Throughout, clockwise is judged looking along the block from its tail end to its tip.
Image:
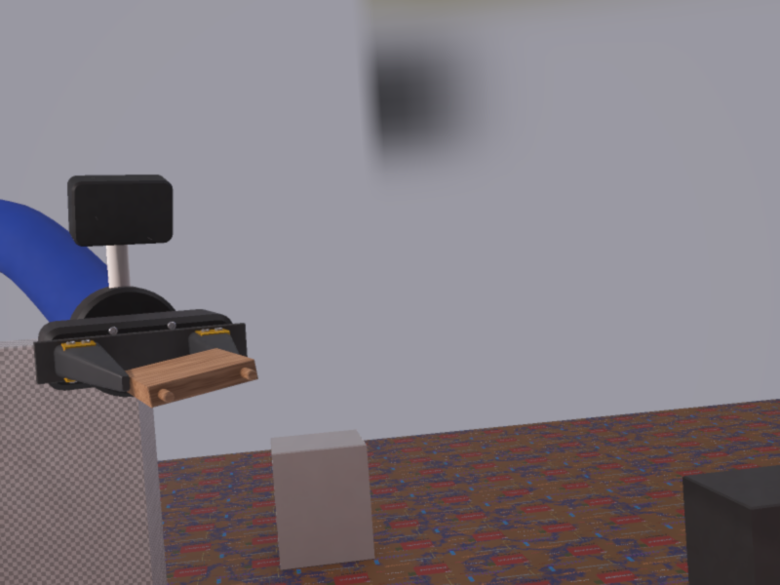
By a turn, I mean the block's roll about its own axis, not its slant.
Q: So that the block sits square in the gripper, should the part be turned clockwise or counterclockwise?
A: Counterclockwise
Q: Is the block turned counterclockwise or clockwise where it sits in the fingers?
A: Clockwise
